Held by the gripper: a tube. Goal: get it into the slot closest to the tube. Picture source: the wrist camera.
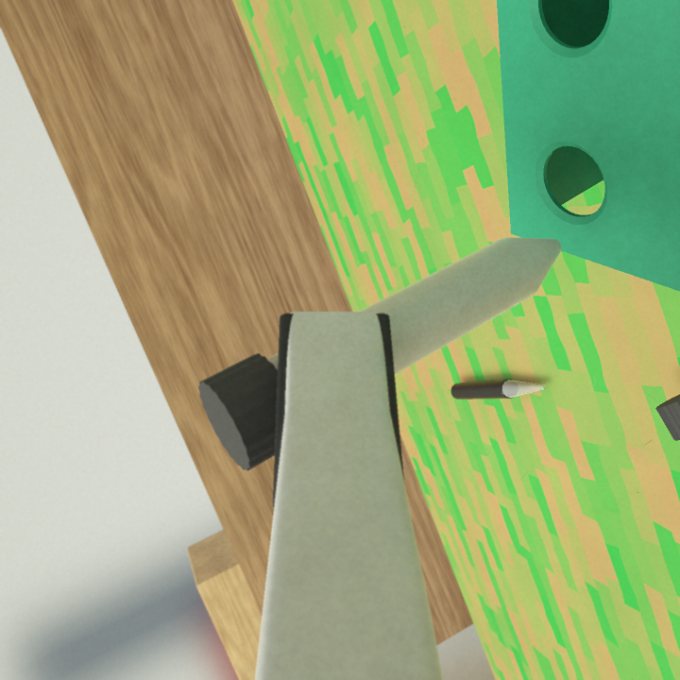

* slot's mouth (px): (569, 184)
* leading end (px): (555, 246)
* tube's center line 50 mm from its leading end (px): (378, 341)
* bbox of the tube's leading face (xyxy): [549, 238, 561, 253]
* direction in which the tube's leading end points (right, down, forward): [0.81, -0.43, 0.40]
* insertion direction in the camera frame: [0.79, -0.47, 0.40]
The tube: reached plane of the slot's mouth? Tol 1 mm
no
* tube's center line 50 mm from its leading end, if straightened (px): (384, 353)
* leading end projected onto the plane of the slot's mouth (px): (590, 224)
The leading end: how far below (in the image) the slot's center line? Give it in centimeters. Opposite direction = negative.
1.0
